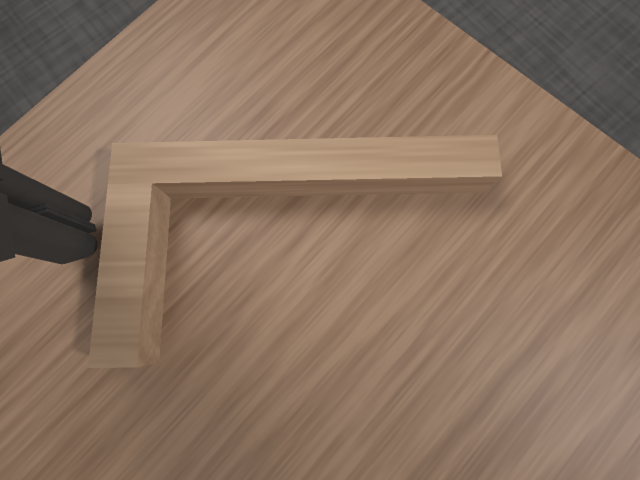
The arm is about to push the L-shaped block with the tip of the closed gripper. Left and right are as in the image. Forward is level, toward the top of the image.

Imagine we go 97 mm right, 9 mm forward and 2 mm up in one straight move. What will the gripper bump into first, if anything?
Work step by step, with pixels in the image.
Path of the gripper's tip: [73, 234] to [291, 213]
Height above the table: 10 mm to 12 mm
After 7 mm, a finger hits the L-shaped block at [102, 240].
Answer: The L-shaped block
